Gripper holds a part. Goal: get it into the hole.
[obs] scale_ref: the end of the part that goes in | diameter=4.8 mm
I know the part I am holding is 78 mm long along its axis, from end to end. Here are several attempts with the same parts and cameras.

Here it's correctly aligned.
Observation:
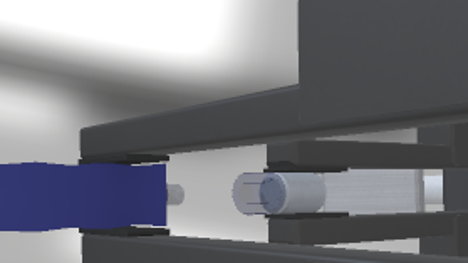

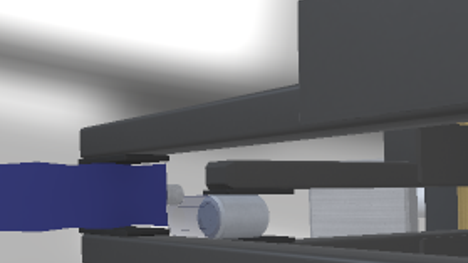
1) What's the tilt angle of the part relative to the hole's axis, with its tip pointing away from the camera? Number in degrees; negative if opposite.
+4

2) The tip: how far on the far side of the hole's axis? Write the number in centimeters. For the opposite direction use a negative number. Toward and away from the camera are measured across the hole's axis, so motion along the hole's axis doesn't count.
-0.05
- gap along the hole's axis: 0.03 cm

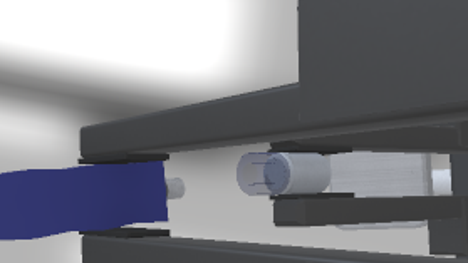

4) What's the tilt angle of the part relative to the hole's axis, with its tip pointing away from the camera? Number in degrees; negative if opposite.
-2

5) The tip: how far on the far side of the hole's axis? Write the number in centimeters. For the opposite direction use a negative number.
+0.01
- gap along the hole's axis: 2.13 cm

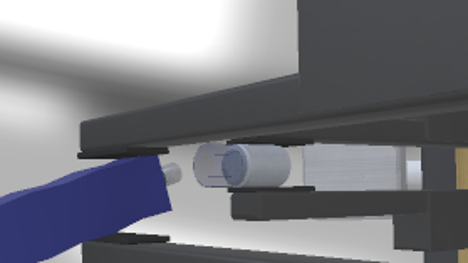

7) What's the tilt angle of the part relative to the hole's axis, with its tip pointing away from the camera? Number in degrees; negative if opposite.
+1

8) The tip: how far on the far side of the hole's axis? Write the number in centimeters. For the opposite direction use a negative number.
-0.02
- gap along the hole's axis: 0.91 cm

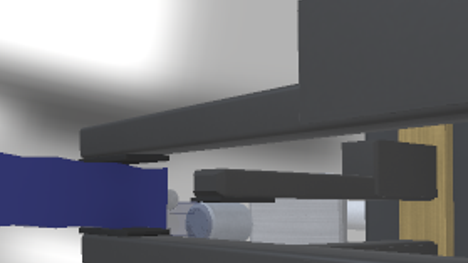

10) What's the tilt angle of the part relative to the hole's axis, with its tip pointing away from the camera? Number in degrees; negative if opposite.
+6

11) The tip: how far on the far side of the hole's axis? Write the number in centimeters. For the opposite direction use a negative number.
-0.05
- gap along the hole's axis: 0.04 cm

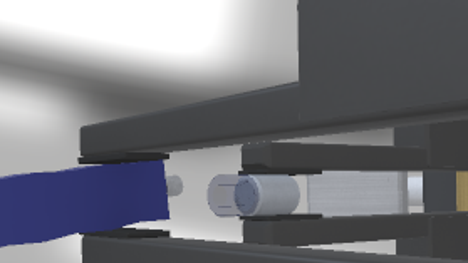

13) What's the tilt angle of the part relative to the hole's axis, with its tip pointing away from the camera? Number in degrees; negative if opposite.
+2

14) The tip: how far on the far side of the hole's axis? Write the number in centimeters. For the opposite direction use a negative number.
-0.44
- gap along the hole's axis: 1.66 cm

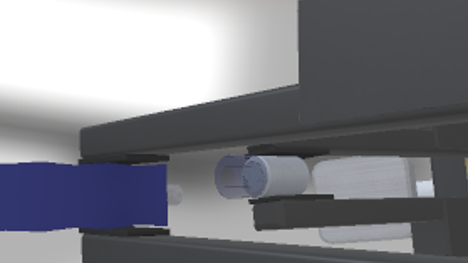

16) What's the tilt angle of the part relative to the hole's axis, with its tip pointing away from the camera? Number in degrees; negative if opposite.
+4

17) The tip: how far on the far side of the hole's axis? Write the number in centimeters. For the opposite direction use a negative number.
-0.03
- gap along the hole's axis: 1.58 cm

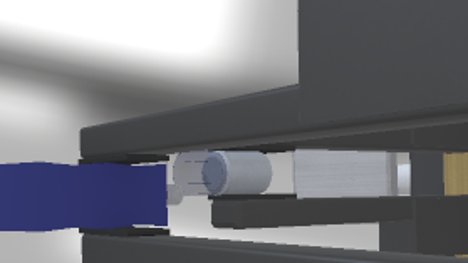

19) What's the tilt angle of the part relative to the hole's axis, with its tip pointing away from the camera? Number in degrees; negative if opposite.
+2

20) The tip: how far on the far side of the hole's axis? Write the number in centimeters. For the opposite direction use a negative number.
+0.02
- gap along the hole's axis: 0.22 cm
